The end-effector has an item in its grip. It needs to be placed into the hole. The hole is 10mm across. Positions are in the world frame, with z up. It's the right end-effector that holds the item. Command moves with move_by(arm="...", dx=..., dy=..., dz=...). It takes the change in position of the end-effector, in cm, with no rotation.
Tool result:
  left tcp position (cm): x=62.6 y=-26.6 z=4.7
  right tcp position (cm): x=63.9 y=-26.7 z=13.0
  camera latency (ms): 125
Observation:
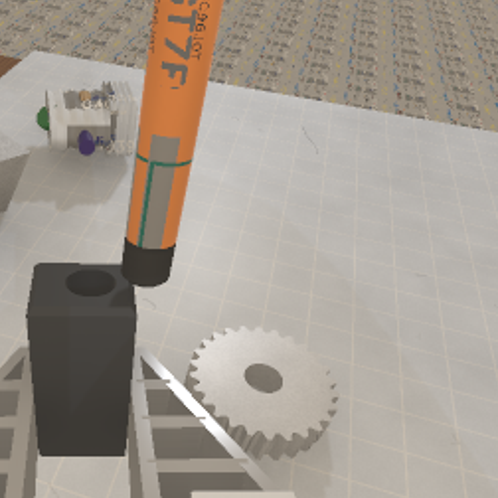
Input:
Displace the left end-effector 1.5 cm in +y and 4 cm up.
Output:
move_by(arm="left", dx=0.0, dy=1.5, dz=4.0)
